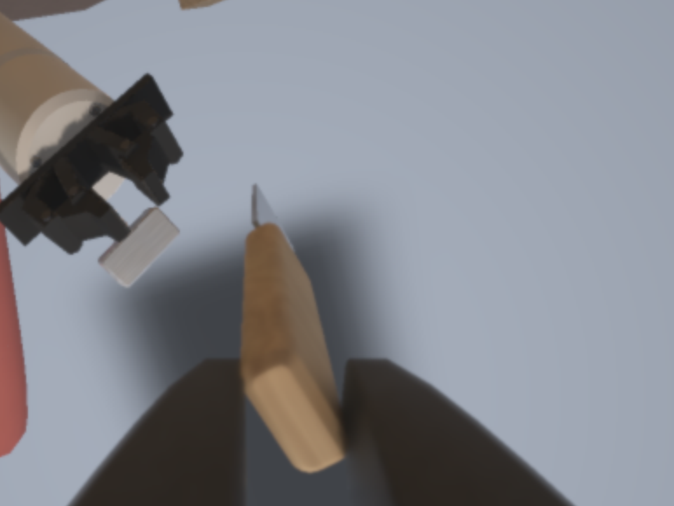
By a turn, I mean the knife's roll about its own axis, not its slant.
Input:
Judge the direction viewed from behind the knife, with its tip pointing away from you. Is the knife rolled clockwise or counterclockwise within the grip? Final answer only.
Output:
counterclockwise

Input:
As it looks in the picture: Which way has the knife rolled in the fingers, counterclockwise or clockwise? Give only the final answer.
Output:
counterclockwise

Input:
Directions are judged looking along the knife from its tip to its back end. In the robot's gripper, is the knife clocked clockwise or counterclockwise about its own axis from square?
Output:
clockwise
